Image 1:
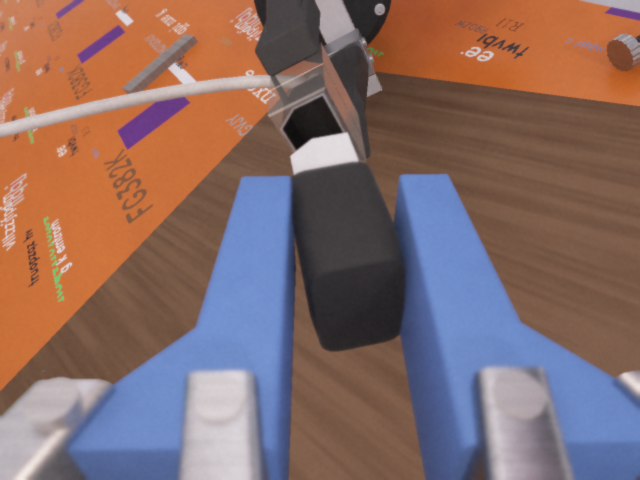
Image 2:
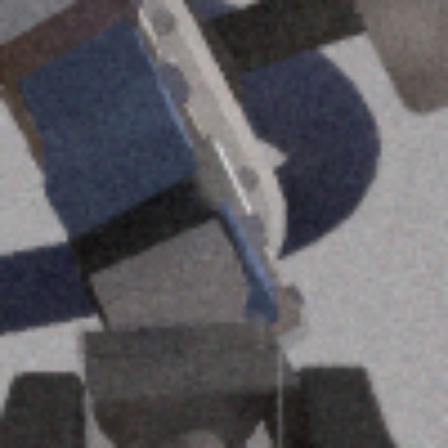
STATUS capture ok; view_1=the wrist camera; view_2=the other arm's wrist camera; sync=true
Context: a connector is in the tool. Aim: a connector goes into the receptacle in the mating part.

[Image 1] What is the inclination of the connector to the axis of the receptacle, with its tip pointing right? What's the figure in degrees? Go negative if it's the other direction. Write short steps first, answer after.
Tip at (322,178)
30 mm back along its center line: (357,298)
If it were straight, that would be at (330,299)
The difference has a component of 26.9 px right
At about 6.71 px/mm, that's 26.9 / 6.71 = 4.0 mm
Its rear end leans asin(4.0 / 30) = 8° that way, so its tip points left
=> -8
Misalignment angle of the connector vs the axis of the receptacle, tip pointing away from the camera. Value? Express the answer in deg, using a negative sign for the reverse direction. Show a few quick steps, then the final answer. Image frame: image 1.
If it were straight, the connector would be seen about 36° from end-on
It's seen about 38° from end-on
Its rear end leans 38 - 36 = 2° away from the camera, so its tip points towards the camera
=> -2
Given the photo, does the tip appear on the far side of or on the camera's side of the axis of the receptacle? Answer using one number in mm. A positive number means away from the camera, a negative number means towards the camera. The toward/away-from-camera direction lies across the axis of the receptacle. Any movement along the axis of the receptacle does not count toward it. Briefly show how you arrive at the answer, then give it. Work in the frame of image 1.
Image 1: tip at (322,178), receptacle at (319,141)
Image 2: tip at (181,310), receptacle at (171,376)
Let g be the gap along the axis, d the offset away from image 1's camera, and s the offset to the right in image 1
s ≈ 0.1 mm
In image 1 it looks 7.0 mm out along the axis: 0.53 g + 0.84 d = 7.0
In image 2 it looks 3.9 mm across the axis (right is positive): -0.99 d - 0.16 s = 3.9
Solving: g = 19.5 mm, d = -4.0 mm
=> -4.0
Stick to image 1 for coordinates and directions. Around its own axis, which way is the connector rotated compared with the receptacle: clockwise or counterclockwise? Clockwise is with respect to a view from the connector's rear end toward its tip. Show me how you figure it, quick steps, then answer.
Across its tip, its midline runs from (294,183) to (349,173)
Matched to the receptacle, that would run from (298,190) to (347,165)
So it's rolled about 21° clockwise
=> clockwise
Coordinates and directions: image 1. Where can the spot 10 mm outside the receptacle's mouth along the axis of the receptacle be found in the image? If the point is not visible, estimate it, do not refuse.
(320,167)
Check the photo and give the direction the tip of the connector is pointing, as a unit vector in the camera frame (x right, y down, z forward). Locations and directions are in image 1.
[-0.17, -0.69, 0.71]
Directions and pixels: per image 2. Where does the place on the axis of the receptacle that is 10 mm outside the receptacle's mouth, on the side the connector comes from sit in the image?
(162,348)
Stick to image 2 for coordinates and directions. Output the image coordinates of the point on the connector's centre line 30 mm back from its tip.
(142,228)
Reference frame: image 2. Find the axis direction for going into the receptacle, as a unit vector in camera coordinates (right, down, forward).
[0.09, 0.37, -0.93]
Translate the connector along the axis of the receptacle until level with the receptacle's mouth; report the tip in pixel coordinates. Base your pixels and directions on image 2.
(200,360)
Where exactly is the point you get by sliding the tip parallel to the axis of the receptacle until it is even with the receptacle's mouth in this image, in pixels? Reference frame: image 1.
(318,126)
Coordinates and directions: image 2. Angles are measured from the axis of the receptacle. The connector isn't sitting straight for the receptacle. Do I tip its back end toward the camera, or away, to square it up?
Away
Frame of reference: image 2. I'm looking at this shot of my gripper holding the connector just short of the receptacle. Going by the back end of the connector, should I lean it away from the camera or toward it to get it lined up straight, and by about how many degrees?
Away from the camera, 7°
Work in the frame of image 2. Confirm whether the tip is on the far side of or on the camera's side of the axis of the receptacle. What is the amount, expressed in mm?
camera's side, 0.6 mm
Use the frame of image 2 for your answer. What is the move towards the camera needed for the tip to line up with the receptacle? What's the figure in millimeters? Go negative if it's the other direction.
-0.6
